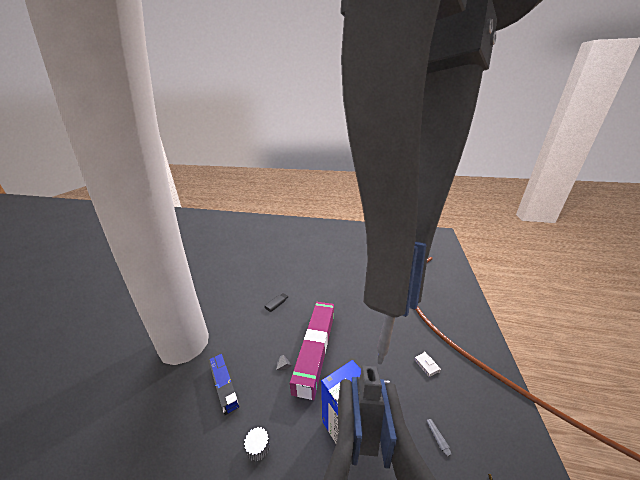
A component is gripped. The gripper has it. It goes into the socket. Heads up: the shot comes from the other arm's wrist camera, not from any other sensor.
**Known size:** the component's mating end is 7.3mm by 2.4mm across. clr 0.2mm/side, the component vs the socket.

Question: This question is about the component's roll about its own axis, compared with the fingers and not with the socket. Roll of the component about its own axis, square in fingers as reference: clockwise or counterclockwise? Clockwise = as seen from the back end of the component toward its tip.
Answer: counterclockwise
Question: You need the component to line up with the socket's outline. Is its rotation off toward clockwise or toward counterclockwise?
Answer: It's off toward clockwise.
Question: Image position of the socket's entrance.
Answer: (371, 374)
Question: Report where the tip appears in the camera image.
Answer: (379, 360)
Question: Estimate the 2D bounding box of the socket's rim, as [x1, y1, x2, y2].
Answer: [366, 368, 375, 381]
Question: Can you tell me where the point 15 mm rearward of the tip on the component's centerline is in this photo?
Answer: (387, 327)
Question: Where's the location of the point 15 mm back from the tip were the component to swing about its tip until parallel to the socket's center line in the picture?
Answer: (384, 326)
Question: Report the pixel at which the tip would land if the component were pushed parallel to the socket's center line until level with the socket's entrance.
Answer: (378, 375)
